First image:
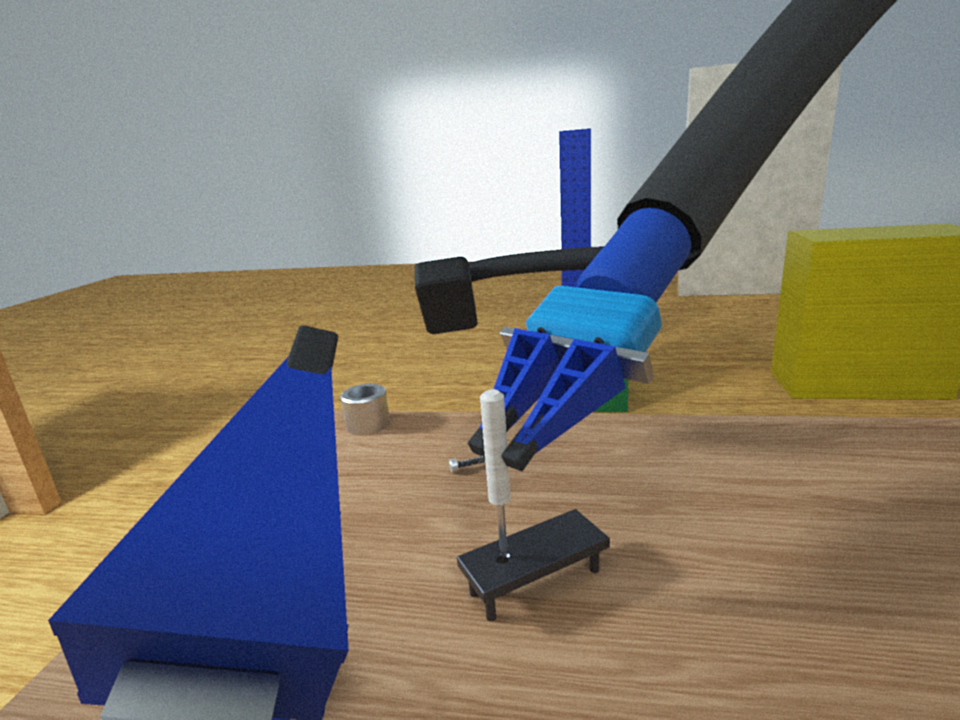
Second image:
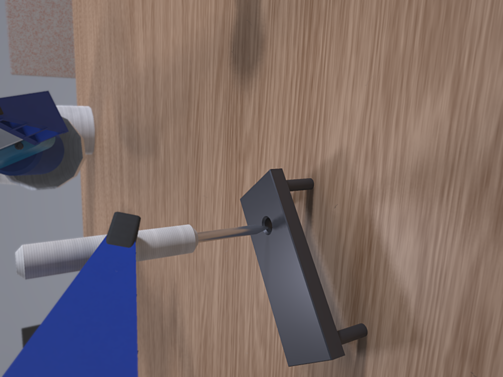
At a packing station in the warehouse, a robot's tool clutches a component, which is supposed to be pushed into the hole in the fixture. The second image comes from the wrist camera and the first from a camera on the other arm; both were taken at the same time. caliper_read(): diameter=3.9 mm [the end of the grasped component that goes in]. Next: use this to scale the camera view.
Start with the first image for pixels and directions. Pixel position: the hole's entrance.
(502,558)

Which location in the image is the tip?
(504,556)

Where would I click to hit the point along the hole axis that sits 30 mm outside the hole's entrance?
(498,506)

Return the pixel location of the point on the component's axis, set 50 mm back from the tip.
(497,468)

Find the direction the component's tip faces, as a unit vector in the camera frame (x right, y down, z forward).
[0.08, 0.93, 0.35]

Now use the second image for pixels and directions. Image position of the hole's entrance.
(266,225)

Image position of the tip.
(267,227)

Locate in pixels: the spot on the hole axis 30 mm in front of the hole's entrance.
(198,235)

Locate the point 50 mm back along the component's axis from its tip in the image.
(145,245)

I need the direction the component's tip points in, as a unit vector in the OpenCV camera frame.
[0.86, -0.07, 0.51]

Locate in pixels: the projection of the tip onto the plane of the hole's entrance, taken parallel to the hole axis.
(268,227)

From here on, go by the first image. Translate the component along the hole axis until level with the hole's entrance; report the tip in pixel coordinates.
(504,556)

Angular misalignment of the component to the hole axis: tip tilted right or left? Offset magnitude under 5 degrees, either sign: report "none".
none

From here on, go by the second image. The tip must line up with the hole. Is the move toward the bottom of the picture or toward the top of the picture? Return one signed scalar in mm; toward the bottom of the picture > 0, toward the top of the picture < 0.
-0.9
